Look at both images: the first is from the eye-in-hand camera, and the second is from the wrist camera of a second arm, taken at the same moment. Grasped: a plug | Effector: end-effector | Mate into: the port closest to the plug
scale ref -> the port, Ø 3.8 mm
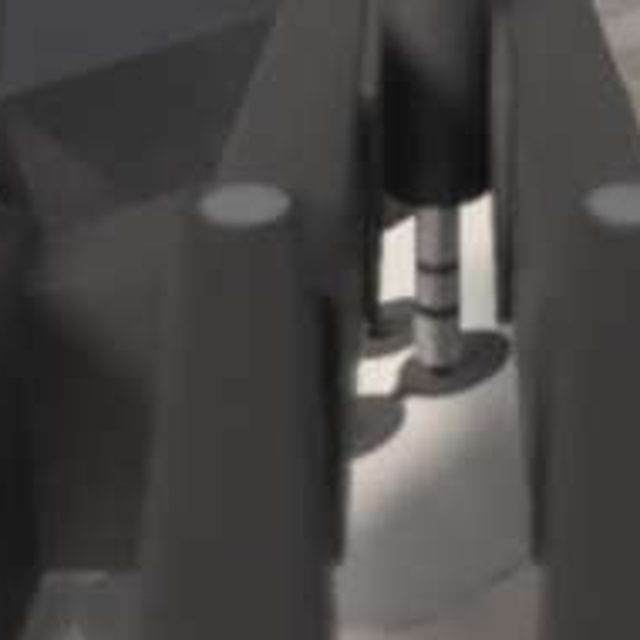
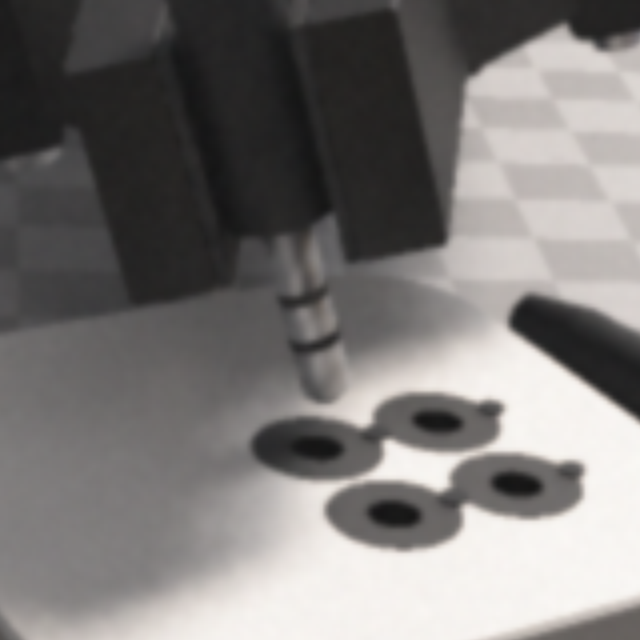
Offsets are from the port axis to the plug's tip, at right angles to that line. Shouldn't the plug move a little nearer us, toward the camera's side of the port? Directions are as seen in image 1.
No

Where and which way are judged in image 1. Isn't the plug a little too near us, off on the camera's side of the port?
Yes

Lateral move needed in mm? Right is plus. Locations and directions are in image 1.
1.0 mm

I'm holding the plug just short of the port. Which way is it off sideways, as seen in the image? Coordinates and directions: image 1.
Left.
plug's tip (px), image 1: x=437, y=359
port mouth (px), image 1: x=453, y=363
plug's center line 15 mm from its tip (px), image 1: x=437, y=173
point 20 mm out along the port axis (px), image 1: x=372, y=131
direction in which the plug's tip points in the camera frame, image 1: [0.00, 0.94, 0.34]
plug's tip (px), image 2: x=329, y=395
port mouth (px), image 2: x=317, y=448
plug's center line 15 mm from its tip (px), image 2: x=278, y=200
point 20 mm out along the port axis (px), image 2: x=339, y=178
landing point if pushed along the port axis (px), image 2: x=326, y=427
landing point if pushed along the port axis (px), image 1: x=447, y=387
